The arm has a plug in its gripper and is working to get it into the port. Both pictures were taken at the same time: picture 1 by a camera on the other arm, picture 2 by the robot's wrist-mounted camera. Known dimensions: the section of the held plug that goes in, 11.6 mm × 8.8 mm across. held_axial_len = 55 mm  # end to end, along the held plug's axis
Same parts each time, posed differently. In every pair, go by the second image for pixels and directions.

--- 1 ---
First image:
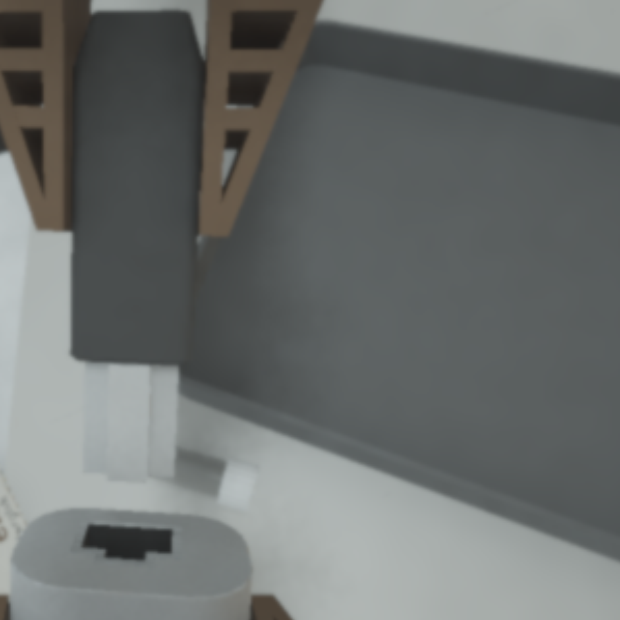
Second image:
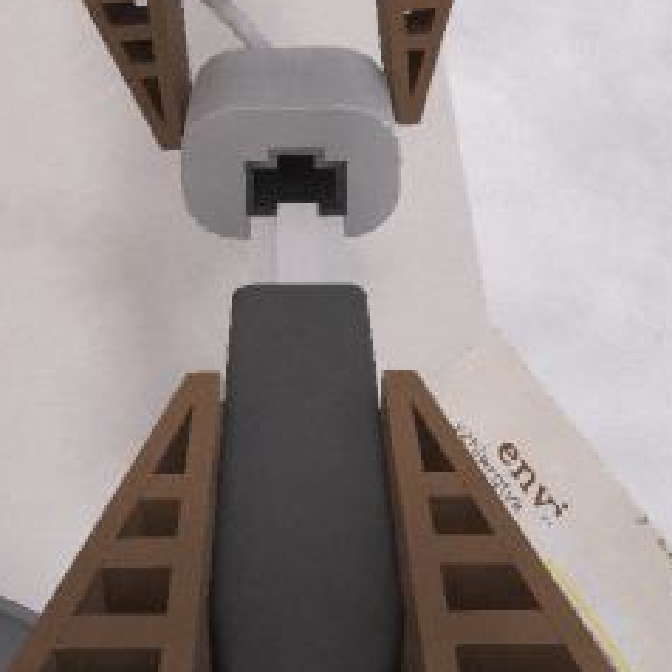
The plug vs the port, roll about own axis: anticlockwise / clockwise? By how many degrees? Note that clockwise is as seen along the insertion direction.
0°

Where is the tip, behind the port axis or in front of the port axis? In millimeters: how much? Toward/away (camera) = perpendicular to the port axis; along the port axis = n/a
0.0 mm

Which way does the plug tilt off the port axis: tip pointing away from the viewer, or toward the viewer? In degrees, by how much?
0°

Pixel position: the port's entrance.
(296, 188)

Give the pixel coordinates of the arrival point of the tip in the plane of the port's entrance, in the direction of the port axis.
(296, 188)

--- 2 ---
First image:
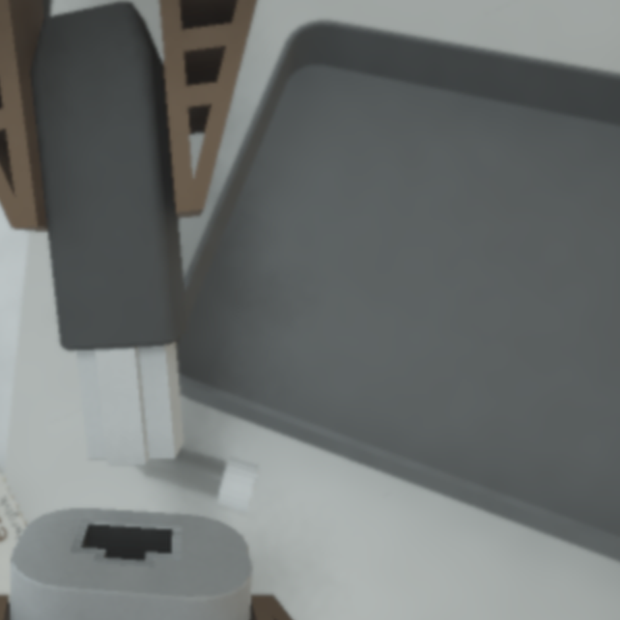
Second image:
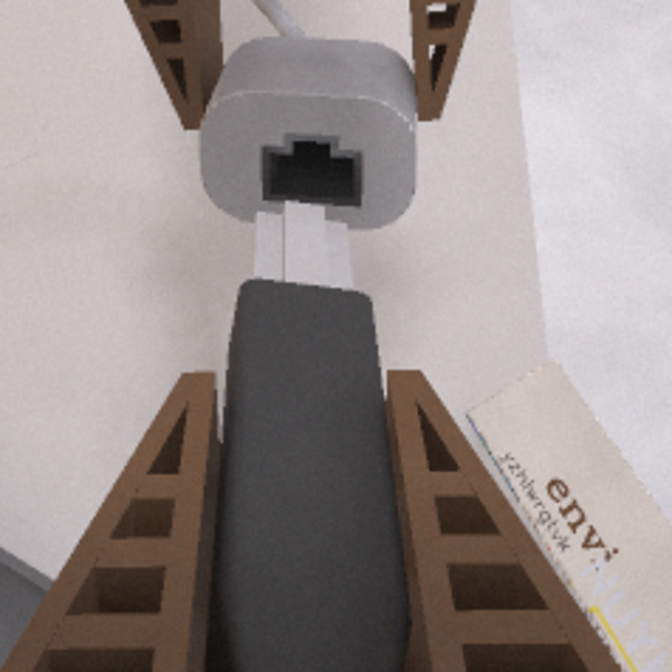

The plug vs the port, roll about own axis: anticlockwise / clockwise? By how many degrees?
10° clockwise

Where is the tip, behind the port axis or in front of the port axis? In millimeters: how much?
1.5 mm behind

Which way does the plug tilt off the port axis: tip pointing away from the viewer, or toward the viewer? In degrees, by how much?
0°

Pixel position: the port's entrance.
(311, 176)

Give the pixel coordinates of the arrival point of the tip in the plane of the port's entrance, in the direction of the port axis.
(306, 184)

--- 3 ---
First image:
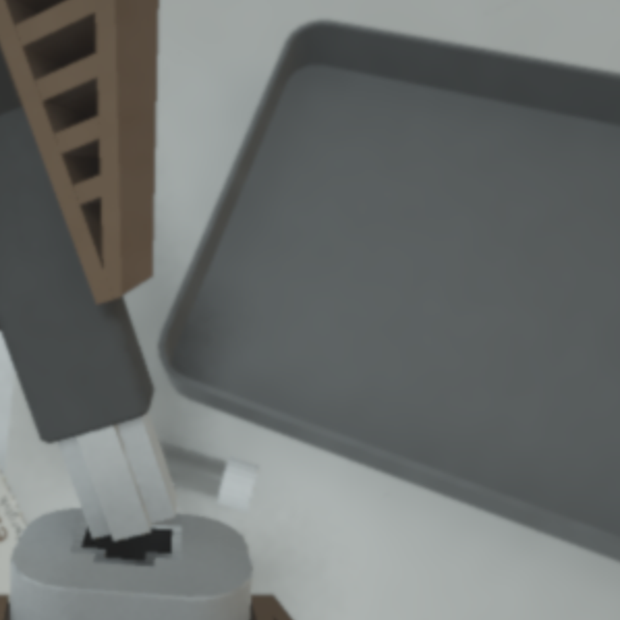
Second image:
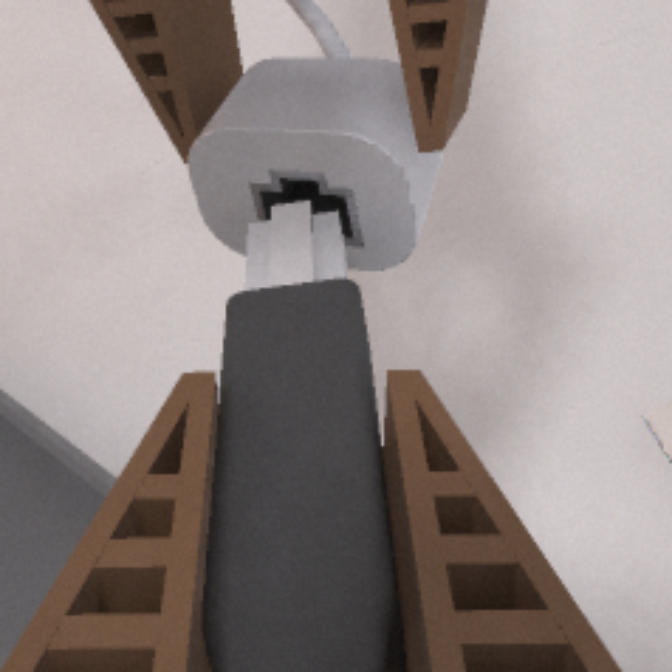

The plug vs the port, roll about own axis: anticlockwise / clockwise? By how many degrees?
1° clockwise

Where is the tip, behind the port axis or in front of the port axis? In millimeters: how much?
2.2 mm behind

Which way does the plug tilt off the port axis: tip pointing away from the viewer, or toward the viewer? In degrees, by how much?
11° away

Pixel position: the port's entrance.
(306, 214)

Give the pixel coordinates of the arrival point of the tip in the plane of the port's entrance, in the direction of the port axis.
(302, 225)

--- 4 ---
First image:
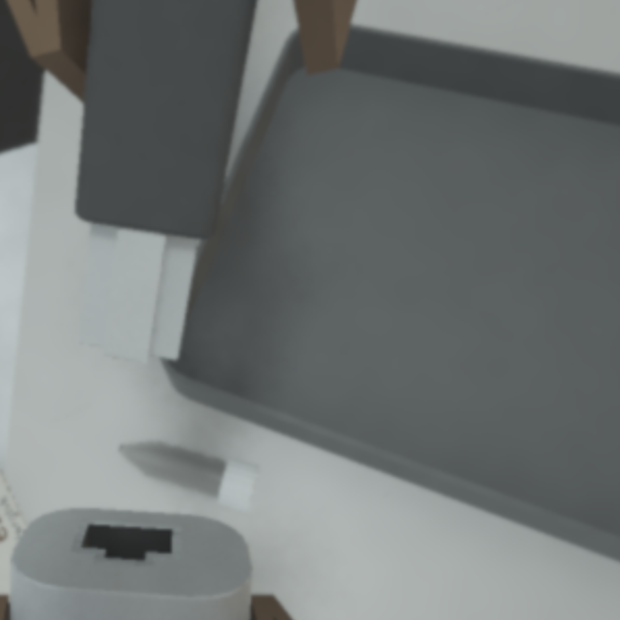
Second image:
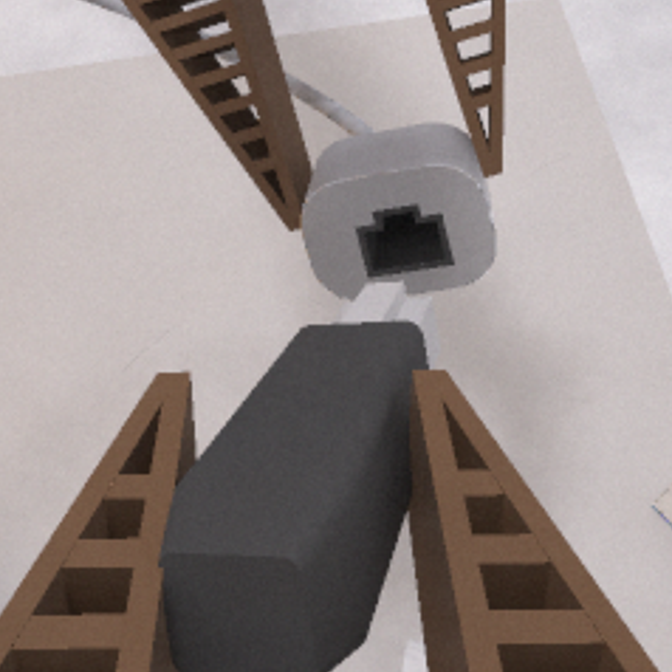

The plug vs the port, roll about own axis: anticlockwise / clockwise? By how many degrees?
2° clockwise

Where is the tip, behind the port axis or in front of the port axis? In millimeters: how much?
4.2 mm in front

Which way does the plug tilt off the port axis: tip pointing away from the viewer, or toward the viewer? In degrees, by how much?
12° away

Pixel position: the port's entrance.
(404, 245)

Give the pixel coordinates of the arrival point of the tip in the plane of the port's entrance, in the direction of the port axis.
(398, 221)

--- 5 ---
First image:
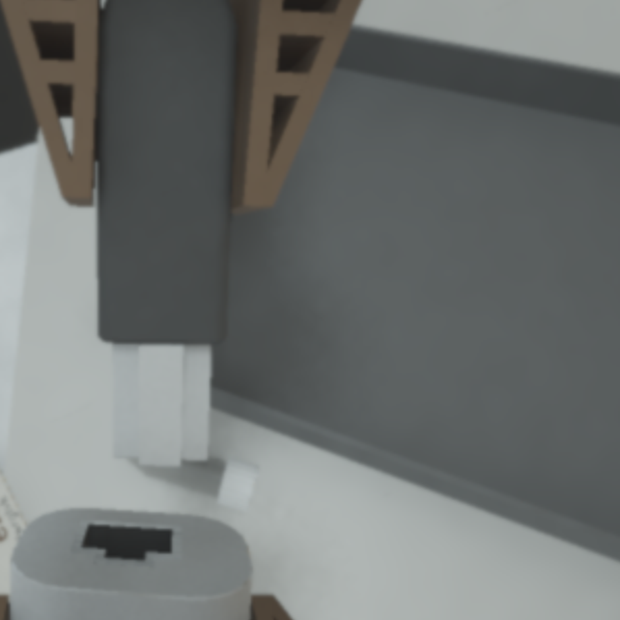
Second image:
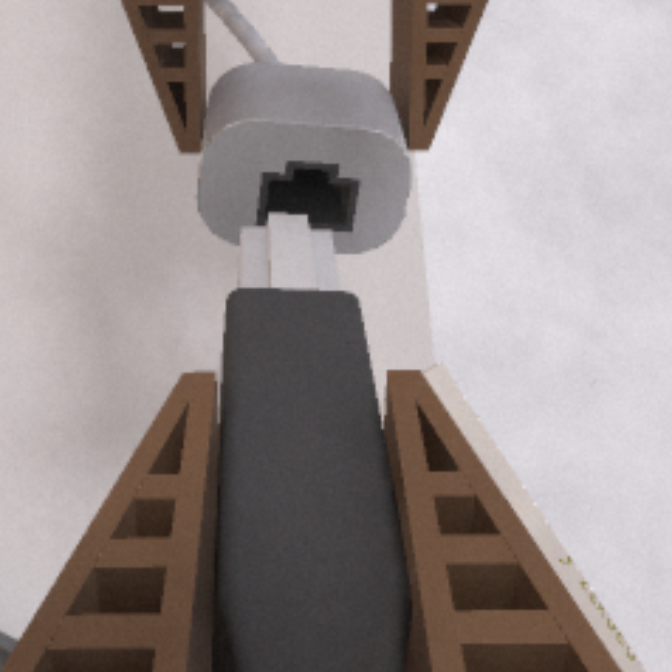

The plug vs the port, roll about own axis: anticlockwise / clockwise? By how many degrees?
1° anticlockwise

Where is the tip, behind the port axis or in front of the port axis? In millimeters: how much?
2.5 mm in front

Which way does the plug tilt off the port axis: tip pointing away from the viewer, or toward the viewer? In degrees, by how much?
2° away

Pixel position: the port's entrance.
(307, 202)

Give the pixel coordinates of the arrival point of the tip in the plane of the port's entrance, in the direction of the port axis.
(282, 188)
